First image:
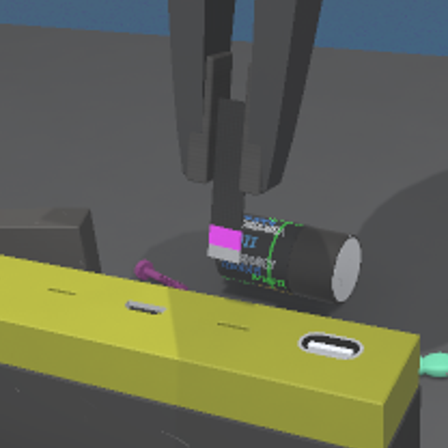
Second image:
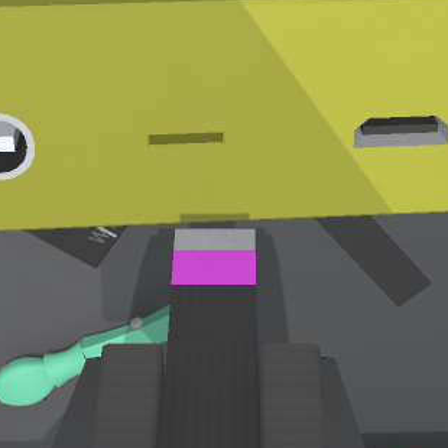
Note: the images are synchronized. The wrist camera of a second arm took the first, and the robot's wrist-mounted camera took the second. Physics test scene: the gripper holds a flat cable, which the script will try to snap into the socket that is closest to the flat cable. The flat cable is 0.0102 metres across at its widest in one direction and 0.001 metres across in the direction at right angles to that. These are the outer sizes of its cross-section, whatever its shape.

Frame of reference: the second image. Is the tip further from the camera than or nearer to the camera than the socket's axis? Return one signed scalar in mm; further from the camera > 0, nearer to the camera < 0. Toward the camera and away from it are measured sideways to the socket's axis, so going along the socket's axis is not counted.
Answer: +3.6

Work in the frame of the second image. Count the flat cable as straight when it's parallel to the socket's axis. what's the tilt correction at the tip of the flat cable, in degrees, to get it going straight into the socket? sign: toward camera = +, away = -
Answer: -11°

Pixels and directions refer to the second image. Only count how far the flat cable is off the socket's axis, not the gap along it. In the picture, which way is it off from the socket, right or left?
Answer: right

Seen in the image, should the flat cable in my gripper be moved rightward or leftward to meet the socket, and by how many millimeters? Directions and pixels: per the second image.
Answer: Leftward, 2.8 mm

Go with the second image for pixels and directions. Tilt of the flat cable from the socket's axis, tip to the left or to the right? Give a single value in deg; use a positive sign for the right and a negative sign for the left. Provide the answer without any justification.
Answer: +5

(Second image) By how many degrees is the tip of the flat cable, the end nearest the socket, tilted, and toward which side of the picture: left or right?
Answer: 5° to the right

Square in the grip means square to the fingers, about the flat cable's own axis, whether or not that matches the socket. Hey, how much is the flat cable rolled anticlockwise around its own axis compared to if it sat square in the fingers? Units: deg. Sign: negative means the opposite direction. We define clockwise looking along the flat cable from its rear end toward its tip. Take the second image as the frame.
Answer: 0

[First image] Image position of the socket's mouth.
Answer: (233, 325)

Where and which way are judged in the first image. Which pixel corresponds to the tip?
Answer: (223, 259)

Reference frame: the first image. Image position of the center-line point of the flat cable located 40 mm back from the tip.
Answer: (233, 128)

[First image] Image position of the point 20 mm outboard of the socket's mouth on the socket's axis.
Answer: (228, 270)

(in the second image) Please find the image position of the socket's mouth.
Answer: (186, 139)

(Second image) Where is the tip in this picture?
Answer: (215, 232)

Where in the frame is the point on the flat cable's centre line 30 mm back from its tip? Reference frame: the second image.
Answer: (210, 419)

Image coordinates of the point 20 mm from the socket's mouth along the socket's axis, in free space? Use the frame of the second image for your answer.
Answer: (190, 204)

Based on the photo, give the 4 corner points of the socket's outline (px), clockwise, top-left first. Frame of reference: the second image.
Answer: (149, 136), (222, 133), (222, 142), (149, 145)

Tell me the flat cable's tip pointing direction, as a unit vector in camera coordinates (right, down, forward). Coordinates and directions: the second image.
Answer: [0.00, -0.59, 0.81]

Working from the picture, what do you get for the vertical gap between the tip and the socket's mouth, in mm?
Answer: 21.3 mm

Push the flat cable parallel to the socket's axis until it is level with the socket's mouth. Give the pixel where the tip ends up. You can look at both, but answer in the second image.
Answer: (207, 160)

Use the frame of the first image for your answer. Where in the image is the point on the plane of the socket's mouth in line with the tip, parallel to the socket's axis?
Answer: (229, 318)
